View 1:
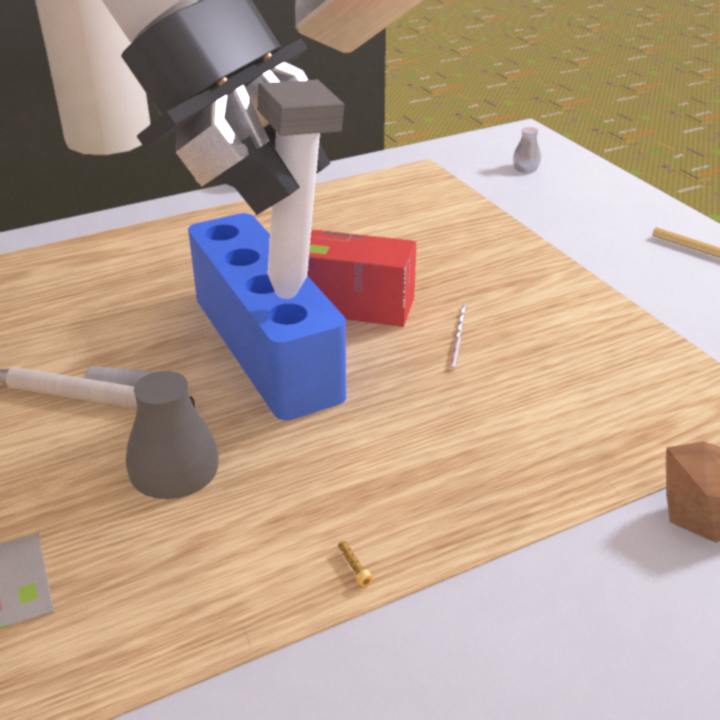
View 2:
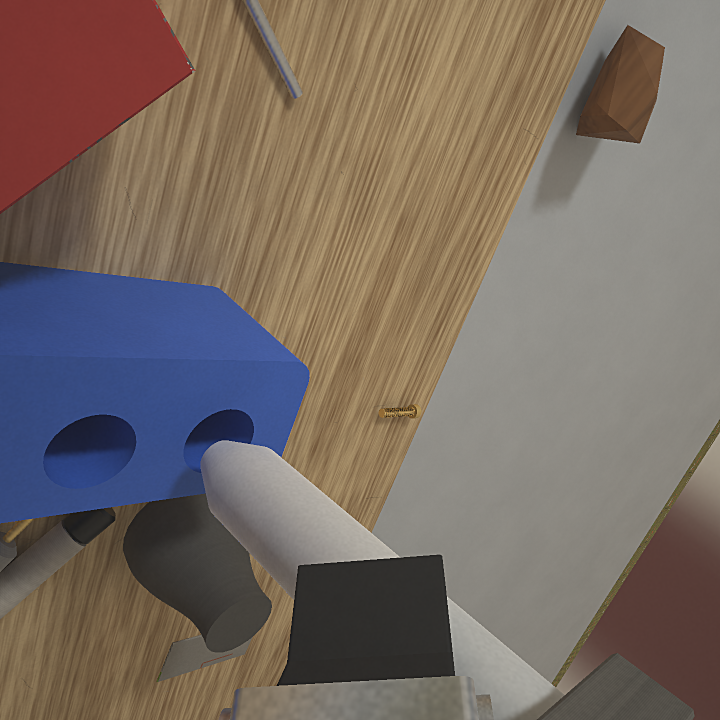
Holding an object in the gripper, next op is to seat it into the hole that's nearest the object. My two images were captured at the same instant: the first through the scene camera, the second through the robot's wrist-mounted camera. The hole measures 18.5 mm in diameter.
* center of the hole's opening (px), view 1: (287, 313)
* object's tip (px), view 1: (285, 293)
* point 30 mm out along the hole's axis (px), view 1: (284, 258)
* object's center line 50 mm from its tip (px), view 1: (293, 197)
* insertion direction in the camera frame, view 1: [0.01, 0.81, 0.58]
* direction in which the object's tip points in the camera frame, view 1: [-0.10, 0.80, 0.59]
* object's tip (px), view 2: (218, 458)
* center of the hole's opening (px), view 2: (219, 441)
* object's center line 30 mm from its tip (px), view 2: (299, 534)
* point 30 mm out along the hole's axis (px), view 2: (284, 522)
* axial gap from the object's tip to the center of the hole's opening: 8 mm
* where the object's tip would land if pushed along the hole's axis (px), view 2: (202, 438)
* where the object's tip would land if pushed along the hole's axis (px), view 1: (286, 308)

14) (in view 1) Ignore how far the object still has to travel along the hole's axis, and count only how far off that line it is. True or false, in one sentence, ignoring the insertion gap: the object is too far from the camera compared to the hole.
True, it is too far from the camera.

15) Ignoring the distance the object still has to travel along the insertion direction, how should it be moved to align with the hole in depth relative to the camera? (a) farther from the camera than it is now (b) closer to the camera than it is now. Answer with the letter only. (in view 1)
b

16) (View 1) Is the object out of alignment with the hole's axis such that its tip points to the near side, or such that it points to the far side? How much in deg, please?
far side, 1°

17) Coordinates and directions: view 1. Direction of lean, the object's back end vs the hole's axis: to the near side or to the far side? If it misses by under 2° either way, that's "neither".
neither

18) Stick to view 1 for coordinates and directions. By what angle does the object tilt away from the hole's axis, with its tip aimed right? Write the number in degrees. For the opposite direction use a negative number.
-6

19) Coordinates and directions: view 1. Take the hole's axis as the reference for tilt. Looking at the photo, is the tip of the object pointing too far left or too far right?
It's pointing too far left.

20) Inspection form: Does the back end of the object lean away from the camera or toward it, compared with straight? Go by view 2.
The back end leans 2° toward the camera.

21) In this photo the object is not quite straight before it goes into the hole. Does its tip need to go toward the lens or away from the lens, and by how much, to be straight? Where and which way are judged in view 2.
Toward the lens, 2°
